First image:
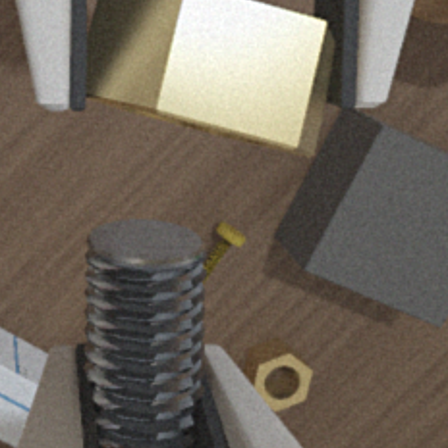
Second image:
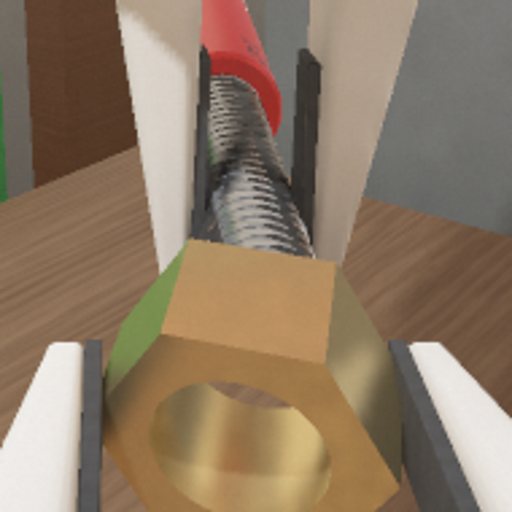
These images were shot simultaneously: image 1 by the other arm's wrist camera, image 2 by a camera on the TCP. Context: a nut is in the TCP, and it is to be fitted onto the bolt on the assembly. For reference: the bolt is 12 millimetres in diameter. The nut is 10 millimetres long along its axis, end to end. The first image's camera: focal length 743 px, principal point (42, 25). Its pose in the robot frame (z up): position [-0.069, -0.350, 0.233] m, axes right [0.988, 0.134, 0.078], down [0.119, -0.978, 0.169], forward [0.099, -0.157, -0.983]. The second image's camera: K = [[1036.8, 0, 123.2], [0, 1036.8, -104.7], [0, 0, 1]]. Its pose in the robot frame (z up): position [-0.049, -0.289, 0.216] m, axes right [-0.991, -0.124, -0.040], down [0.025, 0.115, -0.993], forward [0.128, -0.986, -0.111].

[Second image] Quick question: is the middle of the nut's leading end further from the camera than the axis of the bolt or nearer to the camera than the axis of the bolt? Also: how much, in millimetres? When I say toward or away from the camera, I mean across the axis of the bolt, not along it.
nearer, 7 mm

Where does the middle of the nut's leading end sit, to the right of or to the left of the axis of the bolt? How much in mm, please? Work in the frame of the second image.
left, 1 mm

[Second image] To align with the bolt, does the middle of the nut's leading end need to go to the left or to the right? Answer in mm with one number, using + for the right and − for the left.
1

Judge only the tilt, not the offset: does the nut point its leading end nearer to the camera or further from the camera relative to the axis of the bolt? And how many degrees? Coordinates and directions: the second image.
nearer, 6°

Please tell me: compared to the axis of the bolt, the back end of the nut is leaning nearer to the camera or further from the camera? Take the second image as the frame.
further

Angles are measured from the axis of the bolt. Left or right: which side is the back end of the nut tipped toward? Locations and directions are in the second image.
Left

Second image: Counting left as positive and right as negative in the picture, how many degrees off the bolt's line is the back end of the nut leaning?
17°
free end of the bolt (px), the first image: (145, 238)
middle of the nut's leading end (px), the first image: (193, 126)
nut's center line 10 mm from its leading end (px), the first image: (219, 18)
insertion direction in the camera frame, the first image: [0.00, 1.00, 0.08]
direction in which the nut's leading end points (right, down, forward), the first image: [-0.26, 0.96, -0.11]
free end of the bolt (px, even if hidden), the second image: (270, 322)
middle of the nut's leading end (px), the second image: (258, 345)
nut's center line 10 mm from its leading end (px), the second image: (238, 451)
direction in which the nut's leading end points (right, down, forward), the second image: [0.26, -0.36, 0.90]
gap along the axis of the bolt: 13 mm
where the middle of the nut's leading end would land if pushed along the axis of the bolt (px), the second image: (240, 259)
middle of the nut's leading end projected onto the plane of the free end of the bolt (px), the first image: (191, 263)

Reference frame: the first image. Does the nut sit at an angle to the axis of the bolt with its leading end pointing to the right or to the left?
left

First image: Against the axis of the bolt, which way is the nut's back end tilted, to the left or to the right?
right
